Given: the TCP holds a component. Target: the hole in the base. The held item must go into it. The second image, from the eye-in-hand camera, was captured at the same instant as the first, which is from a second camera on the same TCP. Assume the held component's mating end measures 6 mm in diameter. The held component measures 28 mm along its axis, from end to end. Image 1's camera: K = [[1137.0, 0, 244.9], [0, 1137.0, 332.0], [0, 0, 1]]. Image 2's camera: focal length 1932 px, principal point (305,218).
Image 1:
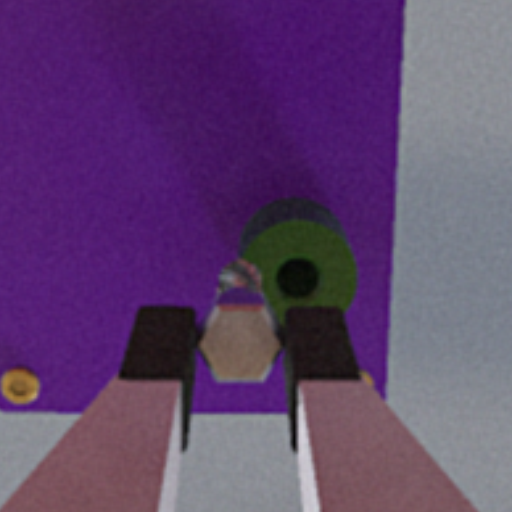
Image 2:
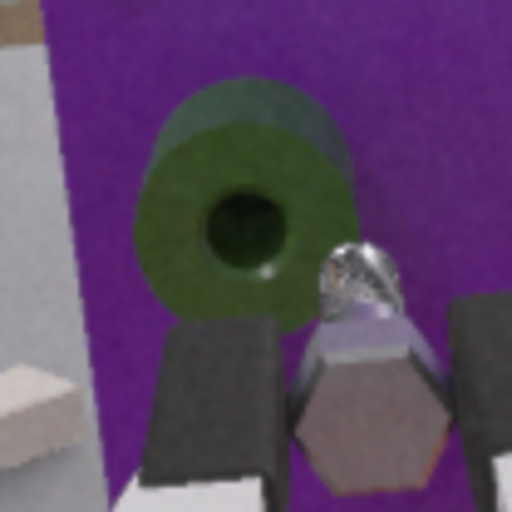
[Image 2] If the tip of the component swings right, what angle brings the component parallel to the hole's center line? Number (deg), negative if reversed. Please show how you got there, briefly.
Tip at (359,280)
20 mm back along its center line: (368,376)
If it were straight, that would be at (368,376)
The difference has a component of 0.0 px left
At about 15.55 px/mm, that's 0.0 / 15.55 = 0.0 mm
Its rear end leans asin(0.0 / 20) = 0° that way
Answer: 0

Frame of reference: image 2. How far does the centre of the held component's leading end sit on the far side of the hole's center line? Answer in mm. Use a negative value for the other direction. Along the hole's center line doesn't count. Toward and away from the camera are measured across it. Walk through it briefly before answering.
Image 2: tip at (359,280), hole at (246,233)
Image 1: tip at (240,279), hole at (297,279)
Let g be the gap along the axis, d the offset away from image 2's camera, and s the offset to the right in image 2
s ≈ 8.6 mm
In image 2 it looks 2.7 mm out along the axis: 0.28 g + 0.95 d - 0.1 s = 2.7
In image 1 it looks -1.3 mm out along the axis: 0.27 g - 0.92 d - 0.27 s = -1.3
Solving: g = 8.3 mm, d = 1.3 mm
Answer: 1.3

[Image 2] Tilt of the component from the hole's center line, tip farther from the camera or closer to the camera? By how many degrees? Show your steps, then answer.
Tip at (359,280)
20 mm back along its center line: (368,376)
If it were straight, that would be at (368,376)
The difference has a component of 0.0 px closer to the camera
At about 14.74 px/mm, that's 0.0 / 14.74 = 0.0 mm
Its rear end leans asin(0.0 / 20) = 0° that way
Answer: 0 degrees
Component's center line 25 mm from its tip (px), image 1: (240,336)
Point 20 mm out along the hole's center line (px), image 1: (305,321)
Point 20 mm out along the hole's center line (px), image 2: (238,317)
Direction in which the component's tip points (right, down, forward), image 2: [0.00, -0.28, 0.96]
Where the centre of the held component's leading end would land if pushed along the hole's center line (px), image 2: (356,249)
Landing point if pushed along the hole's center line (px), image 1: (240,265)
